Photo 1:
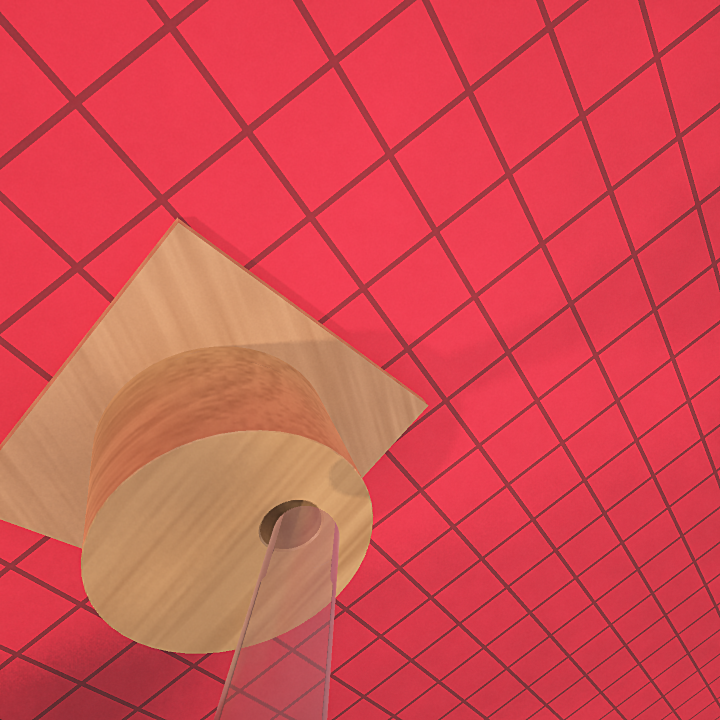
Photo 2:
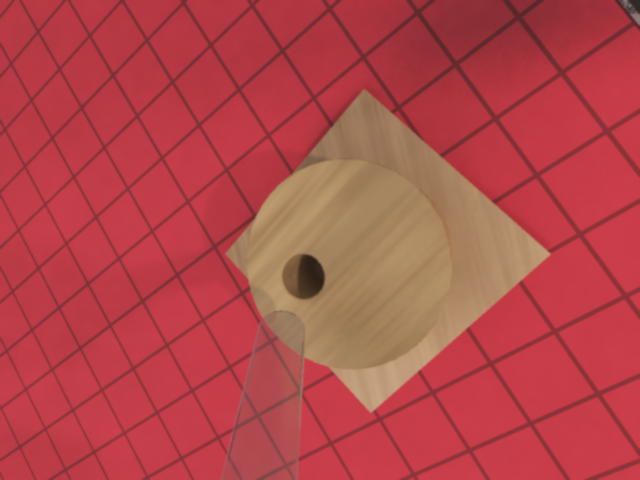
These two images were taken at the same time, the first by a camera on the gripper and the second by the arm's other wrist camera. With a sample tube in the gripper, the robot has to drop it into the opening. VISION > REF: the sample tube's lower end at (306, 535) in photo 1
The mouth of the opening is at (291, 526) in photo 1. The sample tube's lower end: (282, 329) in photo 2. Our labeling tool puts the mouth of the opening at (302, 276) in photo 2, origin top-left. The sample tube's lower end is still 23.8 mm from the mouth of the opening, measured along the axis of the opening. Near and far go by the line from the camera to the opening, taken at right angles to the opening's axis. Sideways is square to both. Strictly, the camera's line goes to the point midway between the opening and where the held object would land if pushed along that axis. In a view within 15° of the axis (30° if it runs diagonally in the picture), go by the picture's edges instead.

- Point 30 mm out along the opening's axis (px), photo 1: (315, 597)
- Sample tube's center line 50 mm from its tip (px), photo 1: (283, 654)
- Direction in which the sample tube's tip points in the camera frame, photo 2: [0.00, -0.36, 0.93]
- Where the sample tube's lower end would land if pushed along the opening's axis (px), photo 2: (303, 315)
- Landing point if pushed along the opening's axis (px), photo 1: (287, 483)
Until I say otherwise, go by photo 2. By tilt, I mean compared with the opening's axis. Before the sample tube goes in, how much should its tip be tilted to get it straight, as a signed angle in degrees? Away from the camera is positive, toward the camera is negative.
-7.3°
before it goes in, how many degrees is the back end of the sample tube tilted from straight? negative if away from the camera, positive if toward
+7.3°
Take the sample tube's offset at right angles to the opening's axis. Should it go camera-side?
Yes.
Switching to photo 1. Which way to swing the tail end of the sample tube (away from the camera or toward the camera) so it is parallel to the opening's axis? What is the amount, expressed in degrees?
Away, 21.6°
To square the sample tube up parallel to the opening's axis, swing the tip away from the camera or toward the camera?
Toward
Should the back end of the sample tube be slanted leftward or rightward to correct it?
It should be slanted rightward.
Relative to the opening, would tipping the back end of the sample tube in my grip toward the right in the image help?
Yes
